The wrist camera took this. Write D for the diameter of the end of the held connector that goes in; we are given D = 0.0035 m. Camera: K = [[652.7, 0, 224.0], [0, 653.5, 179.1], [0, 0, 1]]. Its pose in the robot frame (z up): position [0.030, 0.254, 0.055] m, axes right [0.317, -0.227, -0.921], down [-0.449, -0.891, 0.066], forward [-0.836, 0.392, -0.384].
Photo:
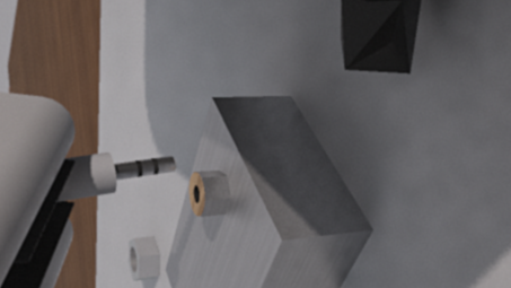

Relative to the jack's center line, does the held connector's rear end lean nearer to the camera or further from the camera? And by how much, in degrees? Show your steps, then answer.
If it were straight, the held connector would be seen about 72° from end-on
It's seen about 72° from end-on
Its rear end leans 72 - 72 = 0°
Answer: 0 degrees

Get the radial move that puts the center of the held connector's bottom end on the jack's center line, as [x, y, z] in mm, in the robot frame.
[0.0, -7.7, 0.0]

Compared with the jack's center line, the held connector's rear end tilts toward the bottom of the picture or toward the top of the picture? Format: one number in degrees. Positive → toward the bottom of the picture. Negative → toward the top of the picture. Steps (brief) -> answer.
Tip at [174, 163]
20 mm back along its center line: [82, 176]
If it were straight, that would be at [81, 168]
The difference has a component of 8.0 px toward the bottom of the picture
At about 4.91 px/mm, that's 8.0 / 4.91 = 1.6 mm
Its rear end leans asin(1.6 / 20) = 5° that way, so its tip points toward the top of the picture
Answer: 5

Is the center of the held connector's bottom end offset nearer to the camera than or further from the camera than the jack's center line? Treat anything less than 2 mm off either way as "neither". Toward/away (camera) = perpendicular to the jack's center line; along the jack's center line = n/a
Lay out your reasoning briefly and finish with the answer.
Tip at [174, 163], jack at [196, 194]
Gap along the axis ≈ 3.3 mm
Pushed straight in, it lands at [189, 162]
Its miss has a component of 5.3 px further from the camera
Scale that way ≈ 1.58 px/mm
Offset = 5.3 / 1.58 = 3.4 mm
Answer: further
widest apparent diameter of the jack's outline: 18 px
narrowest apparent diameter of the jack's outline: 6 px
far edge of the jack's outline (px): [193, 194]
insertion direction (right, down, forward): [0.92, -0.07, 0.38]
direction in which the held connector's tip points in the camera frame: [0.92, -0.15, 0.37]
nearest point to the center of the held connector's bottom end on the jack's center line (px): [182, 195]
